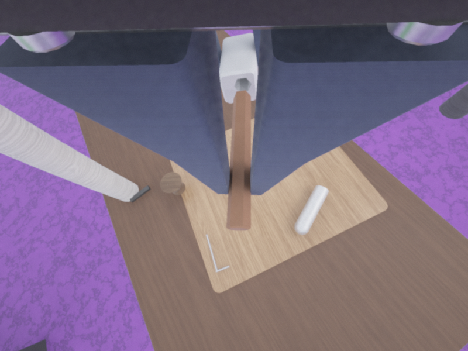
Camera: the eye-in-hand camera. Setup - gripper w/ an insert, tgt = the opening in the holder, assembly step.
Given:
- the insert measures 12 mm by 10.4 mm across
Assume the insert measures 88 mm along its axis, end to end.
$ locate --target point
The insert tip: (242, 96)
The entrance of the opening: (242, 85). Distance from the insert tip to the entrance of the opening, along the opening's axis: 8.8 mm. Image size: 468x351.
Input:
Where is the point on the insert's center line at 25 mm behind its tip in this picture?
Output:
(241, 125)
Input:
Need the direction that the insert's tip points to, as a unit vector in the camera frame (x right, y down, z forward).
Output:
[0.04, -0.91, 0.42]
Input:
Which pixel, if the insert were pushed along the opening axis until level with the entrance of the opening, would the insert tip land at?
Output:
(242, 87)
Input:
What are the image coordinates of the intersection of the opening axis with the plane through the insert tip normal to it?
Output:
(242, 94)
